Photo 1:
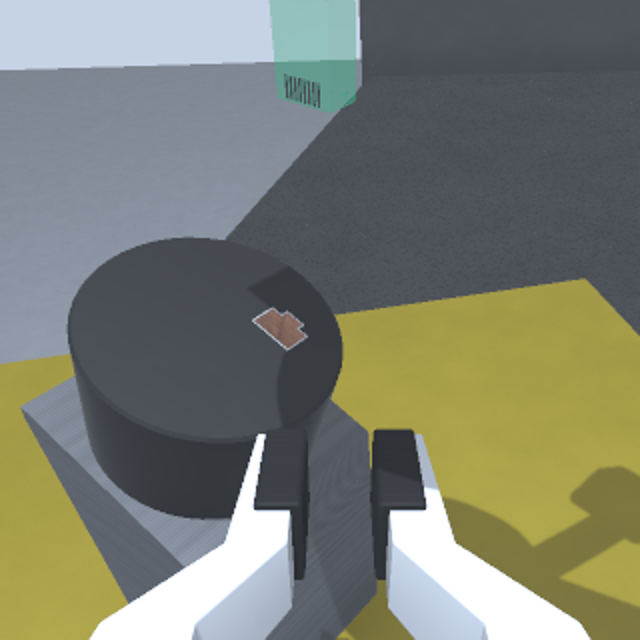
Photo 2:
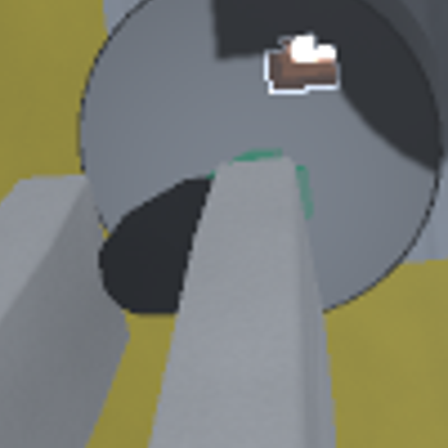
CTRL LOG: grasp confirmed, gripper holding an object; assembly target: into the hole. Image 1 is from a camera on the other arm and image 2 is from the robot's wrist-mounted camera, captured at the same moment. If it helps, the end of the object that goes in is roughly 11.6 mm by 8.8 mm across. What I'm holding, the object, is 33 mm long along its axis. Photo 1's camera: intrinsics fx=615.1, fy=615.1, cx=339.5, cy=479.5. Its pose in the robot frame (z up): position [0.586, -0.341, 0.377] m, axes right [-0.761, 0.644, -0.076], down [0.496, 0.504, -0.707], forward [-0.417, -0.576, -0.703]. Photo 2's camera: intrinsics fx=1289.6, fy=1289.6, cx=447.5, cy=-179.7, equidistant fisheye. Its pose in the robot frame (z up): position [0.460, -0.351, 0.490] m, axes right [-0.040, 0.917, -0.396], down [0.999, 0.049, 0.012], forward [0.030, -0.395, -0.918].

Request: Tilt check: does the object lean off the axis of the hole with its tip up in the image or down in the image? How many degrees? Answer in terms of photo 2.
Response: up, 4°
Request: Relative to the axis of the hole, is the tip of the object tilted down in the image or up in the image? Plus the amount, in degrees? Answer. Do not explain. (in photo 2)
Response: up, 4°
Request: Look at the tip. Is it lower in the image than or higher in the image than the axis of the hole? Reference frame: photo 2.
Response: lower
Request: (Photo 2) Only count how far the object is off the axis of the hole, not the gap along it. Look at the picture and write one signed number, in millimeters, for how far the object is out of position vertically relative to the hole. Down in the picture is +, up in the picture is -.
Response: +6.8 mm
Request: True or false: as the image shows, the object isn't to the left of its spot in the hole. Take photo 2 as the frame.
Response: True
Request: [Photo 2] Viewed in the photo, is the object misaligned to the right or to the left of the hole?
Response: Right
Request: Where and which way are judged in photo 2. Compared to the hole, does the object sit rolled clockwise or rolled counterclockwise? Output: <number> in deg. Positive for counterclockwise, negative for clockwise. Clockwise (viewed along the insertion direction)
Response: 0
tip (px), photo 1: [316, 100]
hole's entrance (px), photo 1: [280, 328]
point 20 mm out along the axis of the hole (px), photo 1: [292, 268]
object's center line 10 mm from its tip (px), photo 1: [313, 28]
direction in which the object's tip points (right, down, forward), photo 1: [0.02, 0.65, 0.76]
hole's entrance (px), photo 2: [301, 69]
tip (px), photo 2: [271, 189]
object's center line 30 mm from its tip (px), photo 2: [158, 265]
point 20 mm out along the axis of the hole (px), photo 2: [286, 87]
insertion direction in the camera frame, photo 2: [0.01, 0.04, 1.00]
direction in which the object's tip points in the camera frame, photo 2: [0.30, -0.03, 0.95]
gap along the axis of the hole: 61.6 mm
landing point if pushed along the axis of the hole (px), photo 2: [322, 106]
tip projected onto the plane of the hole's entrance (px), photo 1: [268, 347]
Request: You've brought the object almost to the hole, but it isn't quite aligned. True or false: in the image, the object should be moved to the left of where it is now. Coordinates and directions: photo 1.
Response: False
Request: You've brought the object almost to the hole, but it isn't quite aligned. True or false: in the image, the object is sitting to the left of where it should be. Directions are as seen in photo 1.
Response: True
